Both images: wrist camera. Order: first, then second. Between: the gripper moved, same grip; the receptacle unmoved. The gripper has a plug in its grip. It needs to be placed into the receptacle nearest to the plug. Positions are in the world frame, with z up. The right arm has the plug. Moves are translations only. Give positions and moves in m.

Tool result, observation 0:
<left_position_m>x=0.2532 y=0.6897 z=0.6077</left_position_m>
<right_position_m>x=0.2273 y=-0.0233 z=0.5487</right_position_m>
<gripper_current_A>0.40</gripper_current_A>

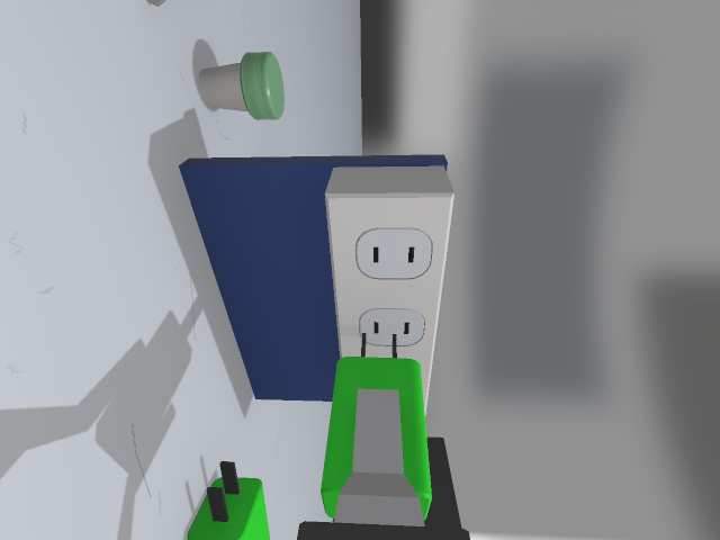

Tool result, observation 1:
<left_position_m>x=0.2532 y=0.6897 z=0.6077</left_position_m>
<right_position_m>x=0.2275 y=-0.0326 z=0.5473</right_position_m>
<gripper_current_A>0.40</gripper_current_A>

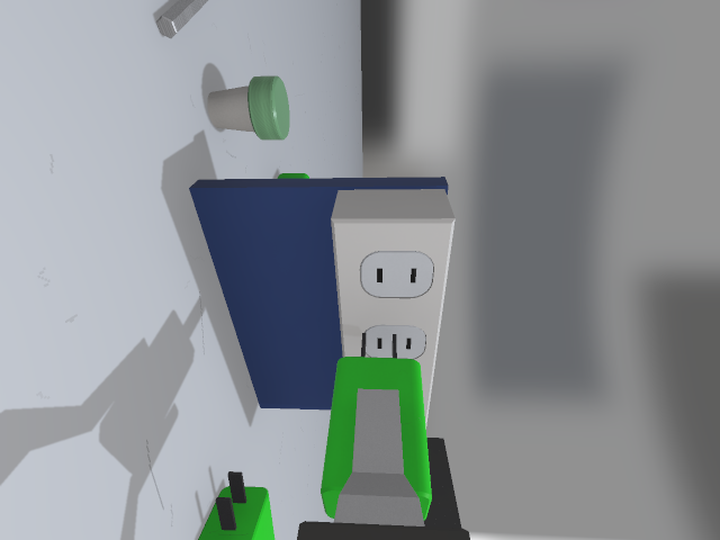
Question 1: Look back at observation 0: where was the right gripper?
x=0.2273 y=-0.0233 z=0.5487
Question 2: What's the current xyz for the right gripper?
x=0.2275 y=-0.0326 z=0.5473
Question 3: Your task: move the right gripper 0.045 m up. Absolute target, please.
x=0.2275 y=-0.0326 z=0.5923
